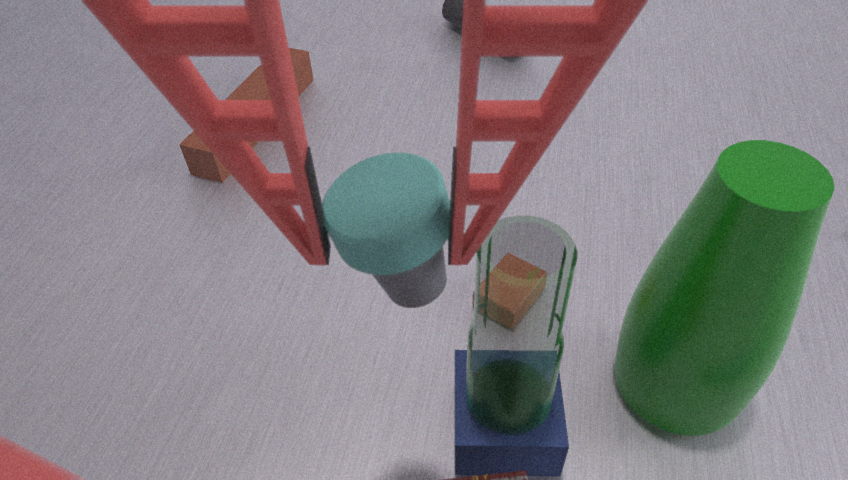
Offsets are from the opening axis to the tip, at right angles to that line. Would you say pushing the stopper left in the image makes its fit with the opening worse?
Yes

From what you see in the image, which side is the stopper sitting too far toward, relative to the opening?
The left

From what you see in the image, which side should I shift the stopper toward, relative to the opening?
The right

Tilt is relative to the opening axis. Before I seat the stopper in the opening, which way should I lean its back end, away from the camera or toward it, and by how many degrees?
Away from the camera, by 2.9 degrees.

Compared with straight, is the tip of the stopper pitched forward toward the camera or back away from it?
The tip is pitched back away from the camera.

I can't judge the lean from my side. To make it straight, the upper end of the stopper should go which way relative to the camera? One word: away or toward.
away

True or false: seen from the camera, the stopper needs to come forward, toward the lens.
False

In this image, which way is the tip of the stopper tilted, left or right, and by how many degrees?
Right, 11.5 degrees
